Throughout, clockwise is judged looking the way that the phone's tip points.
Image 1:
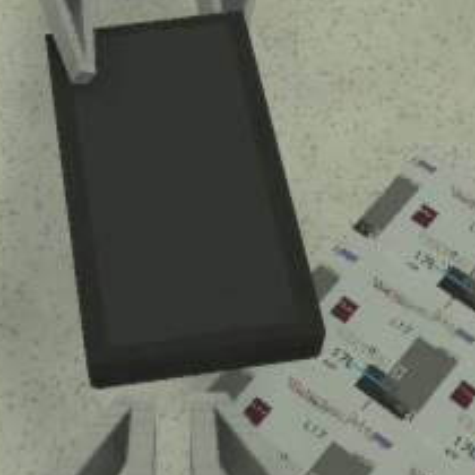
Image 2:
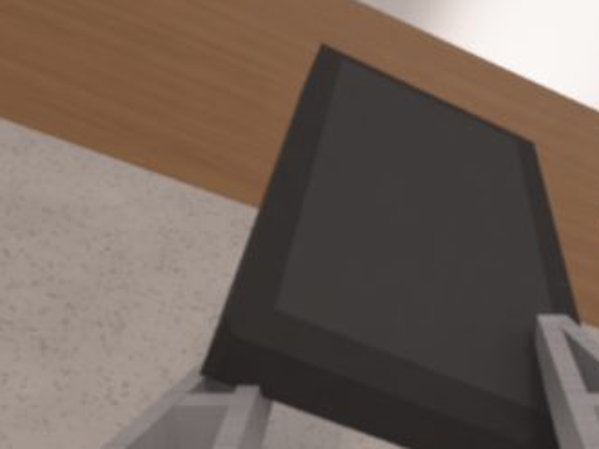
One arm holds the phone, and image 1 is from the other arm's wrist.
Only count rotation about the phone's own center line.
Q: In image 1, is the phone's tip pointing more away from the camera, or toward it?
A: Toward

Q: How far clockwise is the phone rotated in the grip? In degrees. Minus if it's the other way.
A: 25.7

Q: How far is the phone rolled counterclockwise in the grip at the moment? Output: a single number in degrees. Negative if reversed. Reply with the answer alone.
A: -25.7
